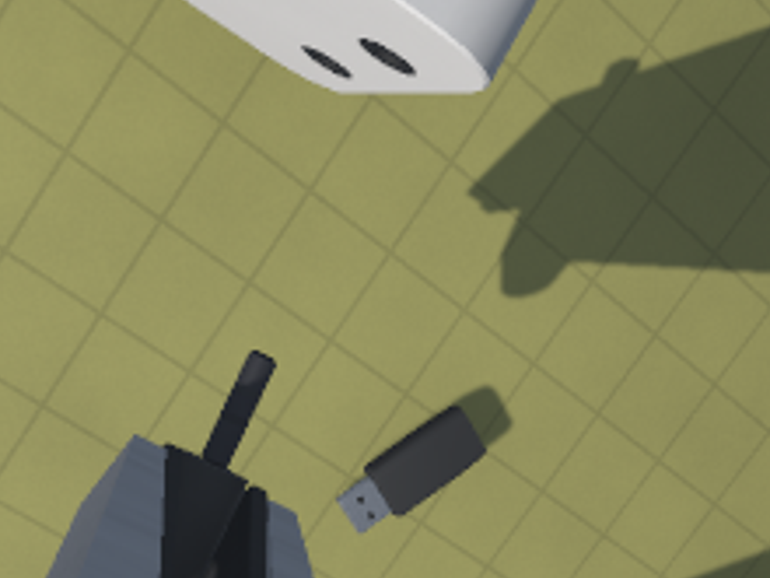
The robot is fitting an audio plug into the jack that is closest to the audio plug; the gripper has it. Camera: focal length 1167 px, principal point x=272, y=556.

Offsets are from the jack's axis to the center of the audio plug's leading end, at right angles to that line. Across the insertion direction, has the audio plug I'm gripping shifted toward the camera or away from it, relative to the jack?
It has shifted toward the camera.
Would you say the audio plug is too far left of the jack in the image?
No
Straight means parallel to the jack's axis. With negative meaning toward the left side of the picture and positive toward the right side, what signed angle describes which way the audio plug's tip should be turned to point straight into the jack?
+4°
